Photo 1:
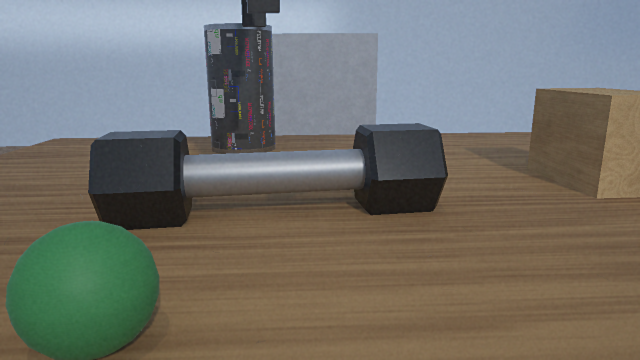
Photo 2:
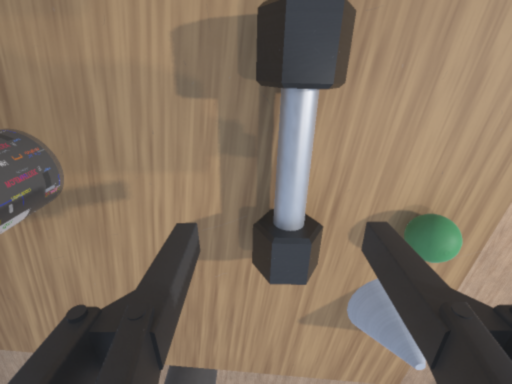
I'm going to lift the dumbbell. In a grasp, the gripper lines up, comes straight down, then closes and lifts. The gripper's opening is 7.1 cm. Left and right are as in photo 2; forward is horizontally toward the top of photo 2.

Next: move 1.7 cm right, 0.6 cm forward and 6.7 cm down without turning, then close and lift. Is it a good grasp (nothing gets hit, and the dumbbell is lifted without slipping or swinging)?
No

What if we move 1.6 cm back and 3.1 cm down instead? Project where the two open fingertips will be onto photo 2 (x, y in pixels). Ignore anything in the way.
(212, 230) and (338, 229)

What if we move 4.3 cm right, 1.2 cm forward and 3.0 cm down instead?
(292, 184) and (430, 183)
